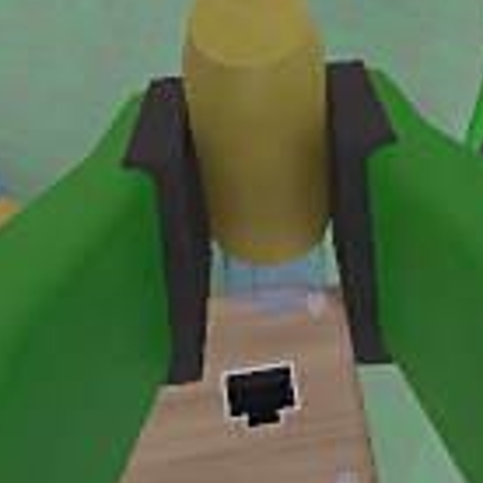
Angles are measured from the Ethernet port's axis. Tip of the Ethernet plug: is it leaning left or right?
Right.
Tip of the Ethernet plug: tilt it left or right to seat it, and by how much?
Left by 5°
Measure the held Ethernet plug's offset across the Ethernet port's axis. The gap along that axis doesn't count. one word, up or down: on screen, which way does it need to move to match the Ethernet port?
up
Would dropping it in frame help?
No
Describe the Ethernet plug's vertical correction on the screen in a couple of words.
Move it up
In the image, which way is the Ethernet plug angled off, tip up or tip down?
Tip down
